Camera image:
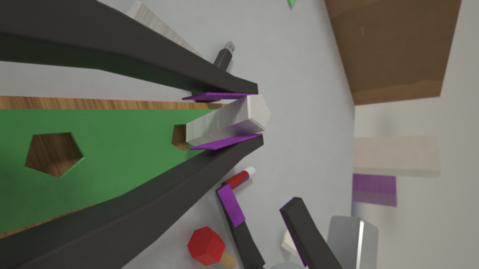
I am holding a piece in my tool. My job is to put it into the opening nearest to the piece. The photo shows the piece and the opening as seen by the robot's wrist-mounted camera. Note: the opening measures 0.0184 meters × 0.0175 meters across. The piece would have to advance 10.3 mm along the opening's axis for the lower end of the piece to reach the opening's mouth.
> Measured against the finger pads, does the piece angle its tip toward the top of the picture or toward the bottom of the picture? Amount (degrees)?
down, 11.5°
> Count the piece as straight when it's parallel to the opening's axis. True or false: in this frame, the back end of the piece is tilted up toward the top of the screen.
True
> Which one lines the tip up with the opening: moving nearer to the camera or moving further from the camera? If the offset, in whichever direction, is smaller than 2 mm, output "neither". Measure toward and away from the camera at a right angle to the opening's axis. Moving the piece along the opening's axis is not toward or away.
neither
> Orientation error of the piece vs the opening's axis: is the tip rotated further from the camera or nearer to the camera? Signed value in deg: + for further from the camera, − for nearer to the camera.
6.6
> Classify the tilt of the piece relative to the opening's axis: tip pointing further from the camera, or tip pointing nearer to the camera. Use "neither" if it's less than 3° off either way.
further
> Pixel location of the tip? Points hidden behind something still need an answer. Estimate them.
(196, 135)
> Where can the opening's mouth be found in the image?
(183, 137)
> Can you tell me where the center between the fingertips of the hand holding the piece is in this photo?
(249, 115)
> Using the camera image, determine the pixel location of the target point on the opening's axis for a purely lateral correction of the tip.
(194, 136)
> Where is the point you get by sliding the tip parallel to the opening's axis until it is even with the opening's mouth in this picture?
(184, 135)
